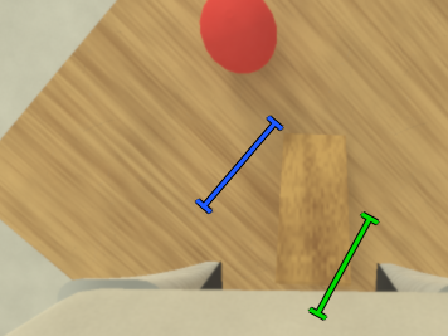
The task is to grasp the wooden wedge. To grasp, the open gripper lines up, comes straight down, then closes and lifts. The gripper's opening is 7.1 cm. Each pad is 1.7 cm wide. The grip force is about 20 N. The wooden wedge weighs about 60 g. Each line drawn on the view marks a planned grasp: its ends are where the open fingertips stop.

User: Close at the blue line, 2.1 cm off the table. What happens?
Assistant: The fingers miss it, and close on air.
